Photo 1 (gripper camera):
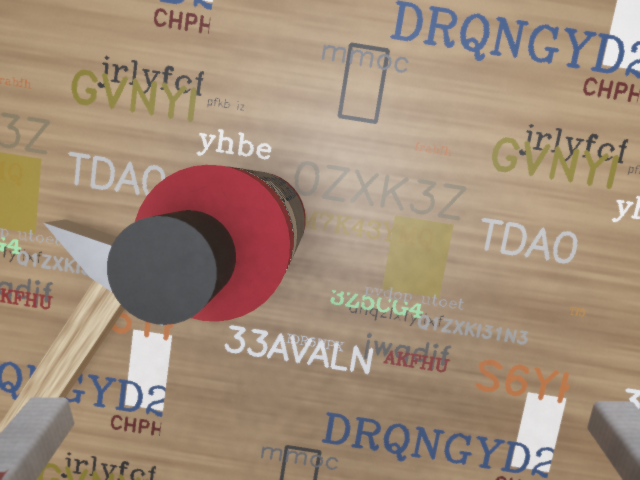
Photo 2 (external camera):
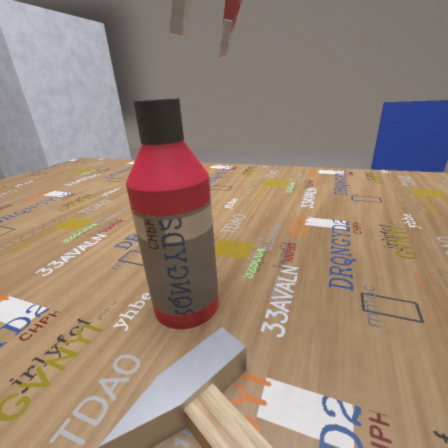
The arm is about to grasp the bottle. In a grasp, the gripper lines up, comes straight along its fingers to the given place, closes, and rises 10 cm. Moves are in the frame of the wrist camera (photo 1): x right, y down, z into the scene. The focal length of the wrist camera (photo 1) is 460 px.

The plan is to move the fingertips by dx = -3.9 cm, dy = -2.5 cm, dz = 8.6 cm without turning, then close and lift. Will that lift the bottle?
Yes.

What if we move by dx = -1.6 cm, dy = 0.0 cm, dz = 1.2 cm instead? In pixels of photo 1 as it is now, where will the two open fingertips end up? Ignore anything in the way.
(28, 390) and (482, 393)

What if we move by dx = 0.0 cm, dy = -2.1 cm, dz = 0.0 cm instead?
(72, 305) and (589, 307)
